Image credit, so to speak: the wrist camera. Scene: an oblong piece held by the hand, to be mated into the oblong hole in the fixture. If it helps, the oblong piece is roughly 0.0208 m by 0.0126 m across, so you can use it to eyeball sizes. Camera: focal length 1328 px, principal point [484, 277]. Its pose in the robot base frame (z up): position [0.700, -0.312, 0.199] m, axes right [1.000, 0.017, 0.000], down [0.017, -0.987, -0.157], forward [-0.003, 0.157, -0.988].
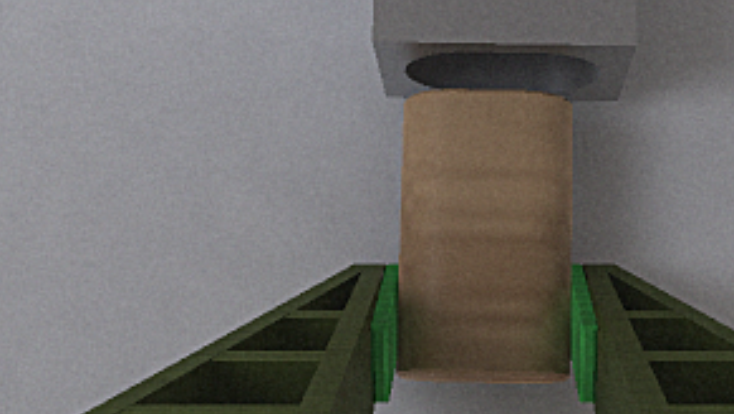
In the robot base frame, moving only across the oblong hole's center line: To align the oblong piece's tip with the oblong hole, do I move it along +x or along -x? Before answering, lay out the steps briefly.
Move right ≈ 1.7 mm, along [1.00, 0.00, 0.00]
Move farther from the camera ≈ -2.9 mm, along [0.00, 0.00, -1.00]
x: 1.7 × 1.0 + -2.9 × 0.0 = 1.7 mm
Answer: +x
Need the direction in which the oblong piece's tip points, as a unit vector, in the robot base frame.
[0.00, 1.00, 0.00]
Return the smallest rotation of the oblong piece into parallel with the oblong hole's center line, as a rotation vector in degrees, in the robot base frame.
[0, 0, 0]
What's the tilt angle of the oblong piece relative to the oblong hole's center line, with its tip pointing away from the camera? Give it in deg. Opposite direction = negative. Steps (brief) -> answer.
If it were straight, the oblong piece would be seen about 73° from end-on
It's seen about 73° from end-on
Its back end leans 73 - 73 = 0°
Answer: 0
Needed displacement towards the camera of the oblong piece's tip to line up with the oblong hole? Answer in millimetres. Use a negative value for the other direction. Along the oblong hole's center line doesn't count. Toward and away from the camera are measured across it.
2.9
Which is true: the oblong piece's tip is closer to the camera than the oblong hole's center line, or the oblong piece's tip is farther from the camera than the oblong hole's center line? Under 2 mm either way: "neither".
farther
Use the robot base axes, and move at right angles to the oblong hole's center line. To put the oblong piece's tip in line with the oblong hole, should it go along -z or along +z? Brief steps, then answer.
Move right ≈ 1.7 mm, along [1.00, 0.00, 0.00]
Move farther from the camera ≈ -2.9 mm, along [0.00, 0.00, -1.00]
z: 1.7 × 0.0 + -2.9 × -1.0 = 2.9 mm
Answer: +z
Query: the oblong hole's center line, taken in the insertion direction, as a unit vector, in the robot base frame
[0.00, 1.00, 0.00]
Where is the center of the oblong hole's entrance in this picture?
[503, 73]
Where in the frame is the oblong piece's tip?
[488, 103]
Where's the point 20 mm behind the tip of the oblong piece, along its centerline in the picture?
[485, 264]
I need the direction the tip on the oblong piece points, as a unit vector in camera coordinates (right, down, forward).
[0.02, -0.99, 0.16]
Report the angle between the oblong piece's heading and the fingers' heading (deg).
65
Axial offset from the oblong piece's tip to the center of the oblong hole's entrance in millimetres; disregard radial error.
2.9 mm
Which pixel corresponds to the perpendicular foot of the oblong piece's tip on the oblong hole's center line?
[502, 96]
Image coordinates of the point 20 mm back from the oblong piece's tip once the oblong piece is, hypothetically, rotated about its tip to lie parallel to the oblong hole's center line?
[485, 264]
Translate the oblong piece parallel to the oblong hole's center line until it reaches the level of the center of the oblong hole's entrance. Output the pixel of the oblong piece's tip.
[488, 80]
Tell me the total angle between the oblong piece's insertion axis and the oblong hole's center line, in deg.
0
